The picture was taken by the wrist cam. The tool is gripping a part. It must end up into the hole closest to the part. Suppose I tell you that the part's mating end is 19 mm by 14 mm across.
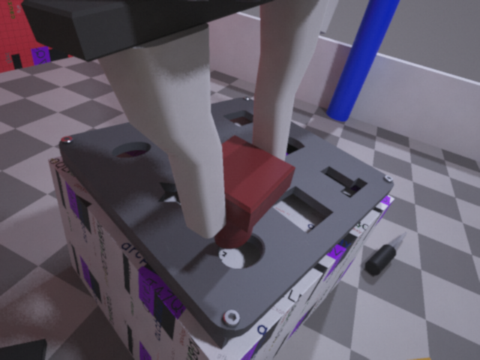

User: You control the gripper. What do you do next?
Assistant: Swing the part's tail end 4.2° to the right and 8.7° away from the viewer, pivoting on its lower end. Twist it 8.6° clockwise, as seen from its tail end. Shift the part 5 mm to the right. Then guide it straight in.

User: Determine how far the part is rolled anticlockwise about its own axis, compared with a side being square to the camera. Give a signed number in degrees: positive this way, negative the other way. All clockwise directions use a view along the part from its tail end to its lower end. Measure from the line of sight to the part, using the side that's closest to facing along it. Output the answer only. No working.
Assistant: -31.7

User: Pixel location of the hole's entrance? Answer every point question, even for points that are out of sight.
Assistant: (241, 248)

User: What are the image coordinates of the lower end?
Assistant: (233, 231)

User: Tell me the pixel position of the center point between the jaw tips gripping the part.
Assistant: (240, 191)

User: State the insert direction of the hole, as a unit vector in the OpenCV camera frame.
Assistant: [-0.19, 0.78, 0.60]

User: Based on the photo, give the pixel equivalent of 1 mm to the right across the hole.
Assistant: 2.3

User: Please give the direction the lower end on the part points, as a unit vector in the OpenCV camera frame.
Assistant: [-0.09, 0.70, 0.71]

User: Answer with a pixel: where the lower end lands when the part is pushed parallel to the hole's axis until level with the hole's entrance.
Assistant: (230, 244)

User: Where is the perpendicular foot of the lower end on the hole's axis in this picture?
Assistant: (245, 236)
